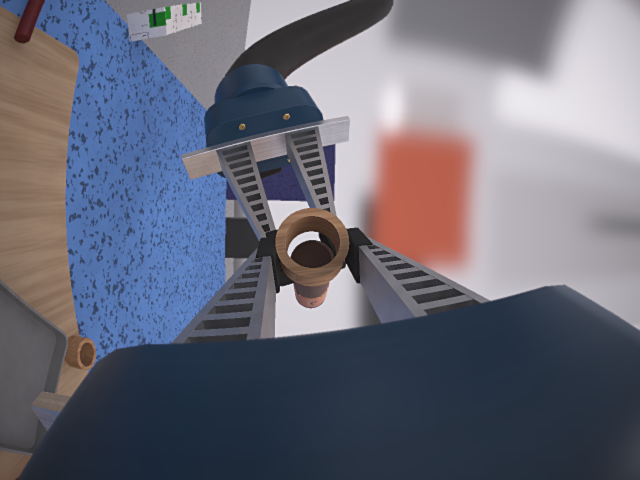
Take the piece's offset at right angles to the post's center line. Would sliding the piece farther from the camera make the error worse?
Yes
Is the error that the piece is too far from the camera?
Yes
